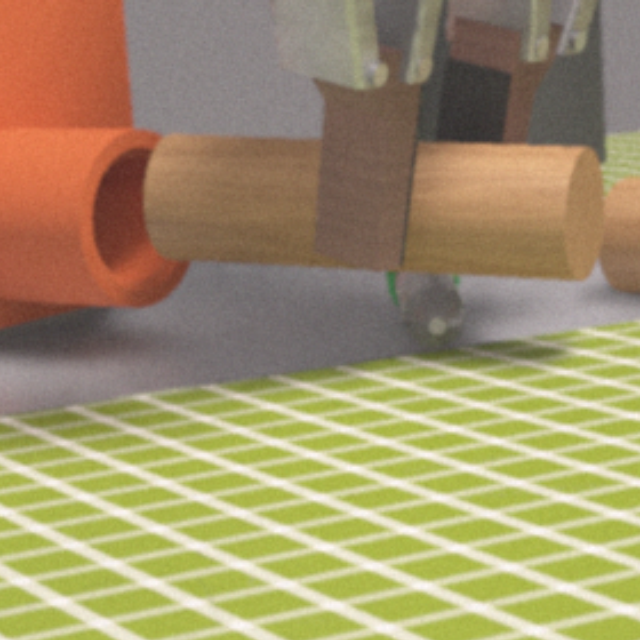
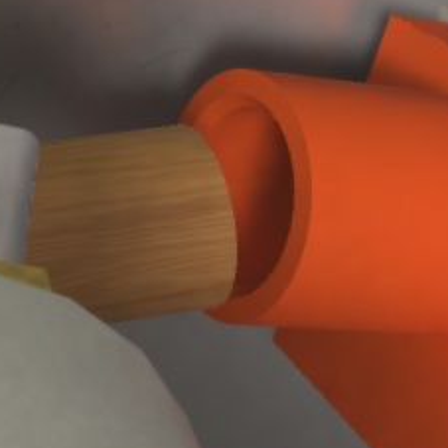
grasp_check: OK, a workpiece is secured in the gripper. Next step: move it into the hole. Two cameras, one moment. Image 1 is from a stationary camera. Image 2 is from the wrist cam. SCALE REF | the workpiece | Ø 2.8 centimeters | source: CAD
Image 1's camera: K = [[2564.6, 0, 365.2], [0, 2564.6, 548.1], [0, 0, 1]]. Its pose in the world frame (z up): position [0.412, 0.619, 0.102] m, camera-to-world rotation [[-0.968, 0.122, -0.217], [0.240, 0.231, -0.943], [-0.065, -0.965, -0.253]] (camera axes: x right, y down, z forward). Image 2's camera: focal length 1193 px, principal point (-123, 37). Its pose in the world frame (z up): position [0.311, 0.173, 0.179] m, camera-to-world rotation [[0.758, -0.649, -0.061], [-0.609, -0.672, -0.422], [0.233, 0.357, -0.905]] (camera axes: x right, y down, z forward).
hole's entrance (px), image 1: (141, 219)
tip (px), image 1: (172, 197)
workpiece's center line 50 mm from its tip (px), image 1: (379, 206)
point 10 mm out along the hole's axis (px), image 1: (174, 220)
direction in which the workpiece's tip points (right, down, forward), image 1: [-0.93, -0.09, 0.37]
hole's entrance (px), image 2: (229, 194)
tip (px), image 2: (194, 215)
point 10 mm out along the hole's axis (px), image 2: (174, 189)
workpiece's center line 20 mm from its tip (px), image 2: (69, 233)
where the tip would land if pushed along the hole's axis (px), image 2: (242, 219)
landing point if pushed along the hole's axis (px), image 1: (144, 196)

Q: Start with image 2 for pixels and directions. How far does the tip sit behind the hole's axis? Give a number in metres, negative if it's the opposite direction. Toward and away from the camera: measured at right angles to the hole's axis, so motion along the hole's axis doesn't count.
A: -0.004

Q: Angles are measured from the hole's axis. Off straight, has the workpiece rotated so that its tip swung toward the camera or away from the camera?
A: Toward the camera

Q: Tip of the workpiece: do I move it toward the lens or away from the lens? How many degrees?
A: Away from the lens, 9.5°

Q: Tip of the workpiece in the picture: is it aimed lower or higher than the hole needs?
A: higher

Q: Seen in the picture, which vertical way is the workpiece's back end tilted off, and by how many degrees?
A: Down, 11.9°

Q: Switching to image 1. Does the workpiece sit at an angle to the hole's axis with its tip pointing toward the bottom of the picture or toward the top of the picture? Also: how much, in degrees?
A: up, 0.7°

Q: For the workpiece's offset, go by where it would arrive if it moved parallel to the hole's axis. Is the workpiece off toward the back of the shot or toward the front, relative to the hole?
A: Toward the back

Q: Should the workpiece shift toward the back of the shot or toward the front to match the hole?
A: Toward the front
